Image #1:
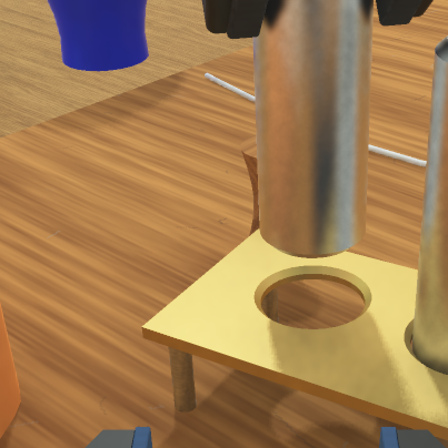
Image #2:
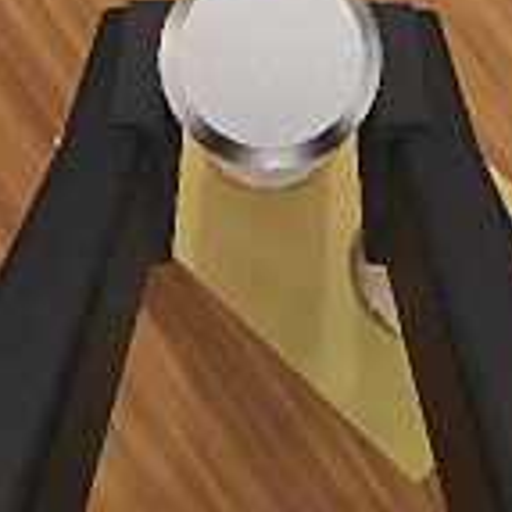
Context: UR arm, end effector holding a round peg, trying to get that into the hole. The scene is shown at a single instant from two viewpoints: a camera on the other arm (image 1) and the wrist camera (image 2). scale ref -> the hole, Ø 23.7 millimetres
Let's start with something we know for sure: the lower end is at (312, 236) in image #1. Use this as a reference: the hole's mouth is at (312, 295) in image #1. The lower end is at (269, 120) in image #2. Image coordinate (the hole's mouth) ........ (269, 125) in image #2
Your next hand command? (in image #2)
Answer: It's lined up and straight, so slide it straight in.
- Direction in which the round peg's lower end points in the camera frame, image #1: [0.02, 0.83, 0.55]
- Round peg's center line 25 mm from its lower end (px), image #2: (269, 107)
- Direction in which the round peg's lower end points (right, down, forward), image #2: [-0.02, 0.22, 0.97]
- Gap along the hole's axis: 15.2 mm
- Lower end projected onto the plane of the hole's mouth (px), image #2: (269, 125)
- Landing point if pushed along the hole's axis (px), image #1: (312, 295)
